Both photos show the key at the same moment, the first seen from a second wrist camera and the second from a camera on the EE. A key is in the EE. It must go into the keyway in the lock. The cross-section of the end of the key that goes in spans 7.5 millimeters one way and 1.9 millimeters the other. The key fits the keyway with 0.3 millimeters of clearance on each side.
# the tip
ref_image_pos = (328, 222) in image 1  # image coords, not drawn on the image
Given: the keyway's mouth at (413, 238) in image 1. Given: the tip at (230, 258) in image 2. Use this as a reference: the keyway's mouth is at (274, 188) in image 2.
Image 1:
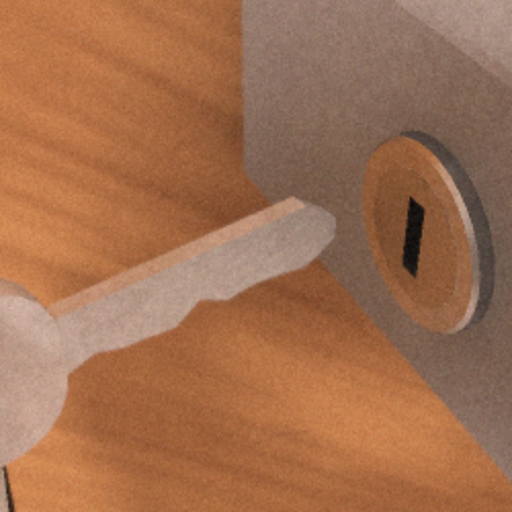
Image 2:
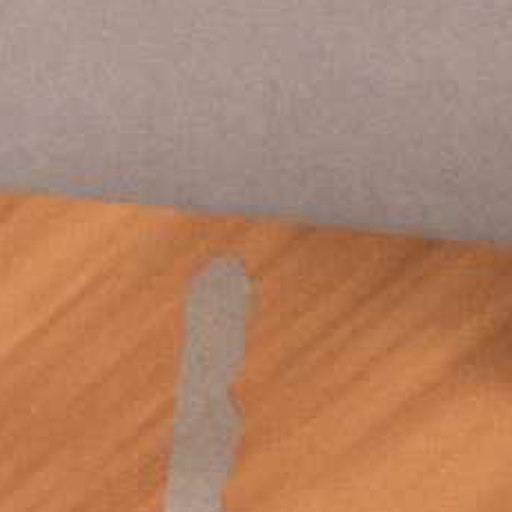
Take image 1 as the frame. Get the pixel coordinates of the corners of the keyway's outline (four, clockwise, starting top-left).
(410, 194), (425, 209), (416, 279), (402, 264)
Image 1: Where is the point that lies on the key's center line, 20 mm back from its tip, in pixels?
(129, 312)
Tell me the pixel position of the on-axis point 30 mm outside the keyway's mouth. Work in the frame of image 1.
(97, 343)
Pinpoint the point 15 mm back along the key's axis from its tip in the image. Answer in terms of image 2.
(213, 404)
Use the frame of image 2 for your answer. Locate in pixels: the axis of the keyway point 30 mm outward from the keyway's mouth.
(244, 477)
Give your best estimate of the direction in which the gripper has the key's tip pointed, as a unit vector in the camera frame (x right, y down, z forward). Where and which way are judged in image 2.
[0.12, -0.99, -0.12]
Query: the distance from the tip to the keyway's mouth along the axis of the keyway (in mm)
7.5
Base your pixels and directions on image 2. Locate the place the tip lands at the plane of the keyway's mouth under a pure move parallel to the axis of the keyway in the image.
(237, 183)
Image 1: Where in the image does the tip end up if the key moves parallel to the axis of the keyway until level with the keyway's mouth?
(409, 195)
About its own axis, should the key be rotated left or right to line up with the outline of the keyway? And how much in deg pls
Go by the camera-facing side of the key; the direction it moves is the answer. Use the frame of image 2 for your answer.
2° right
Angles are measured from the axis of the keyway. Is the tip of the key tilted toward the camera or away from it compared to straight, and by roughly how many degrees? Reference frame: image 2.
Away from the camera, 9°
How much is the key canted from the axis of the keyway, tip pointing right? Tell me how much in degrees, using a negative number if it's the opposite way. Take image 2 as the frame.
+1
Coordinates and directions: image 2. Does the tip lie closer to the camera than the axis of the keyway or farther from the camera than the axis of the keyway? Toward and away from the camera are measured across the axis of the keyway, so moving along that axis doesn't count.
Farther
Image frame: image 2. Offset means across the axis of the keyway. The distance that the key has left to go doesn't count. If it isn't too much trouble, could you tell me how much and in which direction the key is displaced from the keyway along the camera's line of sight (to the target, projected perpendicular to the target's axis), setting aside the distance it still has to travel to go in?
1.7 mm away from the camera
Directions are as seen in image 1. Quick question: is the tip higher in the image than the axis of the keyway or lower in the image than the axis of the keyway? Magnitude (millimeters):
3.7 mm higher
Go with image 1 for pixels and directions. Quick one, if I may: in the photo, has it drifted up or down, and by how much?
Up, 3.7 mm
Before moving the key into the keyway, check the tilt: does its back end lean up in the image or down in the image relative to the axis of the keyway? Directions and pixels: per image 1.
Down
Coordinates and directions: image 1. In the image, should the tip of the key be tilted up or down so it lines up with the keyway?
down
